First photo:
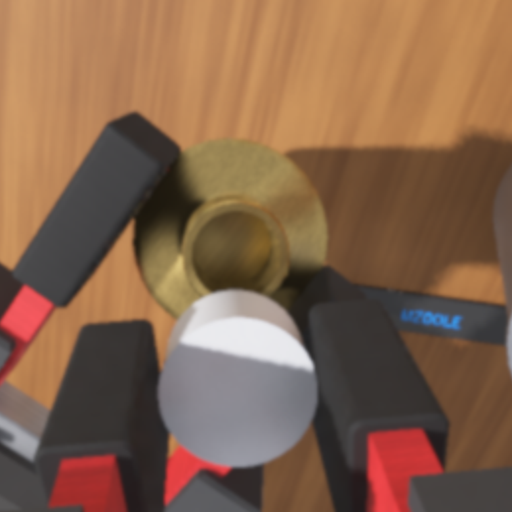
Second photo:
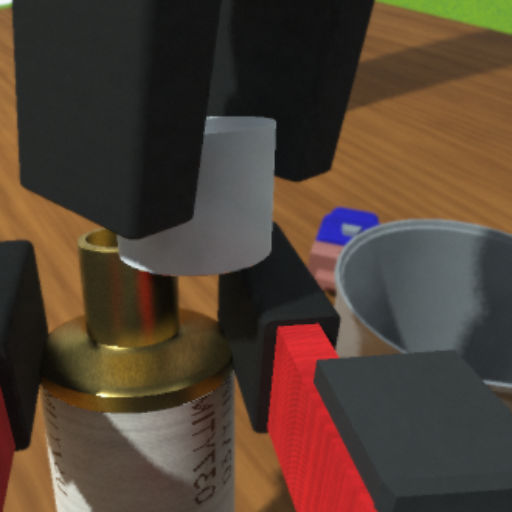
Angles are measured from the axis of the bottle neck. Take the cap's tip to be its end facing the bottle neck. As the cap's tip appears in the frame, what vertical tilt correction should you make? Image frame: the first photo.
Tip tilted down

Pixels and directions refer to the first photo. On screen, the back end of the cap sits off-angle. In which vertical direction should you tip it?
Up

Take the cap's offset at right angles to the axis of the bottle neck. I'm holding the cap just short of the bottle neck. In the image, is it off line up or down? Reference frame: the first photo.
down

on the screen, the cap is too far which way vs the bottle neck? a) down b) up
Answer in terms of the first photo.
a
